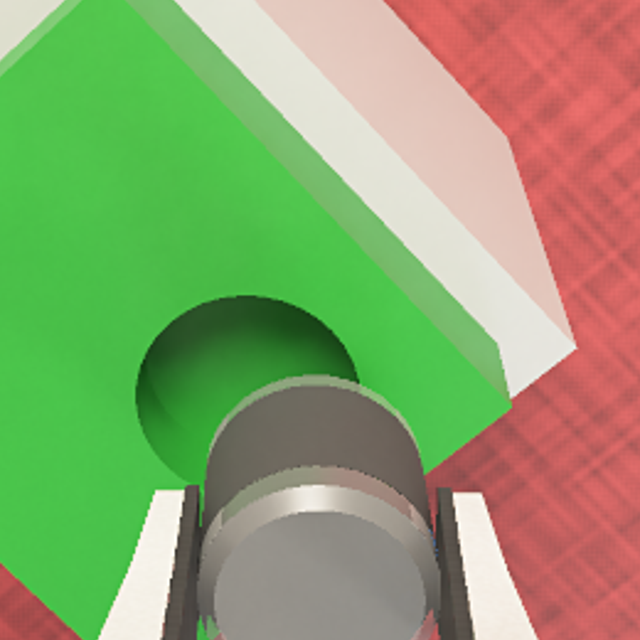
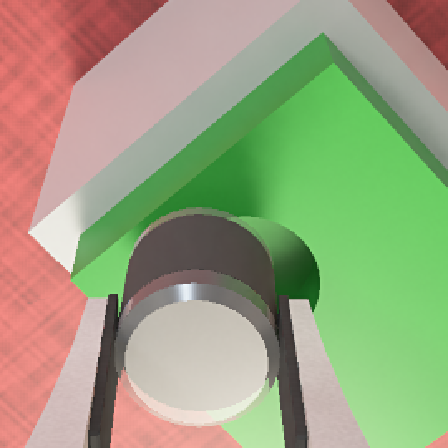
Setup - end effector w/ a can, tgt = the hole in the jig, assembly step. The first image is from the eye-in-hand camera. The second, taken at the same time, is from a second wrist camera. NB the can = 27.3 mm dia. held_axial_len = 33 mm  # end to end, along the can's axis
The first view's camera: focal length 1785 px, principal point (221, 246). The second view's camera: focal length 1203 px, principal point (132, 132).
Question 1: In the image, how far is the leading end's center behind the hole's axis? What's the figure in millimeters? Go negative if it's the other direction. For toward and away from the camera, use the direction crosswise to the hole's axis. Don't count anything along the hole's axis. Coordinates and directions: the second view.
-6.9
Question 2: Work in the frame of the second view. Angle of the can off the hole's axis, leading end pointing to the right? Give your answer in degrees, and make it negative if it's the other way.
1
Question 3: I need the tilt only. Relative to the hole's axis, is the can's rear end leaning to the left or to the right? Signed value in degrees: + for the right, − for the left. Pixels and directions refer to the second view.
-1
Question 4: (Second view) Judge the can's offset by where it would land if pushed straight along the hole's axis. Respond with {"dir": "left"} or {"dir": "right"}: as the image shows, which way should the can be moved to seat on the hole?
{"dir": "right"}
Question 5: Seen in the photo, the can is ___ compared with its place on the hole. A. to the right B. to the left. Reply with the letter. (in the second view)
B
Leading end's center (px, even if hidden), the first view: (313, 466)
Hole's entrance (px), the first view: (247, 399)
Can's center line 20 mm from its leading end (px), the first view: (317, 544)
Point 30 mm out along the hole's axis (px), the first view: (237, 513)
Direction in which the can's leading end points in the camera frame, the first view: [0.03, -0.34, 0.94]
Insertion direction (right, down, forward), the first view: [0.05, -0.35, 0.93]
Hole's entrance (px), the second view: (244, 285)
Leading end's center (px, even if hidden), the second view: (200, 269)
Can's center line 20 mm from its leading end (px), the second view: (198, 322)
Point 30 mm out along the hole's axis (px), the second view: (250, 367)
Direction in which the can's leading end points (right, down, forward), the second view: [0.08, -0.36, 0.93]
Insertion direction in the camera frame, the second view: [0.05, -0.35, 0.93]
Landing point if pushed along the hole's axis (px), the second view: (200, 254)
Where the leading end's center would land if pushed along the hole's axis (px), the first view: (313, 445)
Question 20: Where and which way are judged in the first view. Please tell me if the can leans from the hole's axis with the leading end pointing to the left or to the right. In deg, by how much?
Left, 1 degree
